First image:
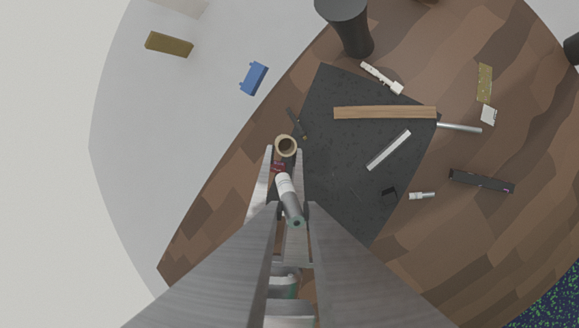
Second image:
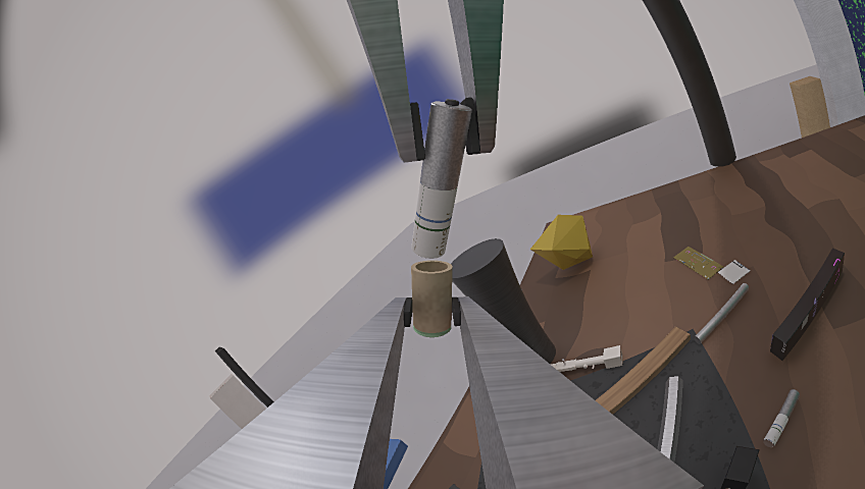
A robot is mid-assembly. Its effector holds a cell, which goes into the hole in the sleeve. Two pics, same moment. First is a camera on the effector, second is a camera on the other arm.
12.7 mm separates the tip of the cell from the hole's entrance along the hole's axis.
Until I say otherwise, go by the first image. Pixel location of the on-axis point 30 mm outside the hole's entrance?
[290, 151]

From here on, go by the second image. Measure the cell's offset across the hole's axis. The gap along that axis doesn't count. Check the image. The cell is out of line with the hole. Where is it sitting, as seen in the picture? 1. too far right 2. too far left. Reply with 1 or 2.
2

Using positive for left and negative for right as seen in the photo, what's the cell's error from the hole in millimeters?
+1.1 mm

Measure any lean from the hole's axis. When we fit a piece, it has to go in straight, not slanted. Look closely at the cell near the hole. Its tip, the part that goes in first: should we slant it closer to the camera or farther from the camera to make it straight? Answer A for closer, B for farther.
A

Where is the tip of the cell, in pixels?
[428, 249]

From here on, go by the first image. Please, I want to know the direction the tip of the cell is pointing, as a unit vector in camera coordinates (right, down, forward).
[-0.20, -0.49, 0.85]

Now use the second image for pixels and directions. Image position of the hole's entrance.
[431, 266]

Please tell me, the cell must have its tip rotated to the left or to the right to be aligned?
To the right.

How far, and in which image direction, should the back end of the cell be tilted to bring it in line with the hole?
8° to the left

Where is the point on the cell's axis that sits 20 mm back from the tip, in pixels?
[437, 190]

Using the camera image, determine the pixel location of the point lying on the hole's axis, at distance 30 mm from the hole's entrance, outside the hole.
[430, 188]

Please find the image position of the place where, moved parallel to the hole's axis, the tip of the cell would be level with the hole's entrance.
[428, 287]

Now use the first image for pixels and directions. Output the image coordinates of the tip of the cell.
[282, 178]

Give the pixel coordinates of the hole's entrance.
[286, 146]

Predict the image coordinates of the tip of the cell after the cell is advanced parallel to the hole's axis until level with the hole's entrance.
[281, 174]

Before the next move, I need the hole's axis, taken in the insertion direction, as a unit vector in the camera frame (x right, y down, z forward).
[-0.10, -0.18, 0.98]

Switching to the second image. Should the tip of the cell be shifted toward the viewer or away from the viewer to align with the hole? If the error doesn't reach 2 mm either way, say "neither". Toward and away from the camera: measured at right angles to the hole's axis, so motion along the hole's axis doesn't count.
Away

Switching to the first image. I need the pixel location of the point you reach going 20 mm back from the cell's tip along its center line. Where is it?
[287, 195]

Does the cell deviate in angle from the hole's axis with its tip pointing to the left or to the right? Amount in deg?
6 degrees left
